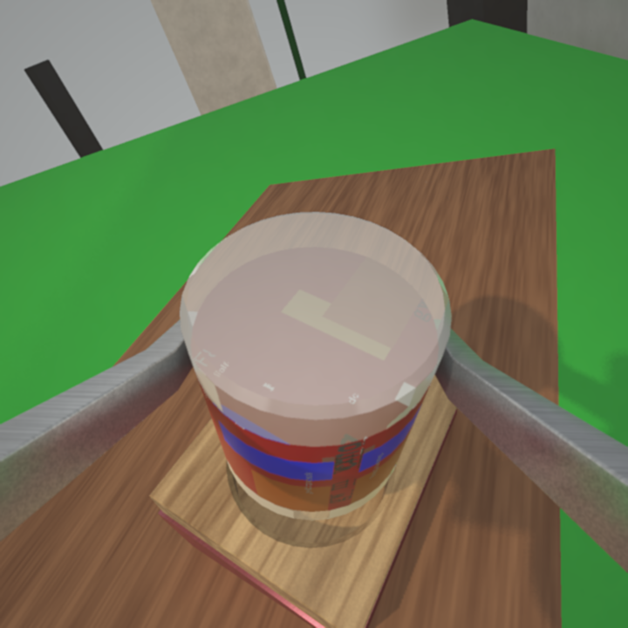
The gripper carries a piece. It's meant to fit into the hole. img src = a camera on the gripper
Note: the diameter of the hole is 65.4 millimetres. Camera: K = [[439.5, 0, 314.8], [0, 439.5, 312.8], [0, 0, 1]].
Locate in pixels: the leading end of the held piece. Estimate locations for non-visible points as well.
(312, 428)
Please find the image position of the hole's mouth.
(311, 454)
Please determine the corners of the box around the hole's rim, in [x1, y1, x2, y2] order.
[231, 385, 391, 541]
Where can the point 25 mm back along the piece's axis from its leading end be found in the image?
(313, 394)
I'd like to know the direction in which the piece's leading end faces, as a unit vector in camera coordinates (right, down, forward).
[-0.02, 0.64, 0.77]
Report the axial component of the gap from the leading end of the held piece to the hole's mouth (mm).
25.7
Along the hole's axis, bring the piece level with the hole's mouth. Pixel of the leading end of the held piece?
(311, 455)
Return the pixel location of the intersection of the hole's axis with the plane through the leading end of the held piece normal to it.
(312, 426)
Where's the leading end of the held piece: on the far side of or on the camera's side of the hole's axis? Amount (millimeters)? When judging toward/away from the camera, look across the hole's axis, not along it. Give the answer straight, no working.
0.5 mm to the camera's side
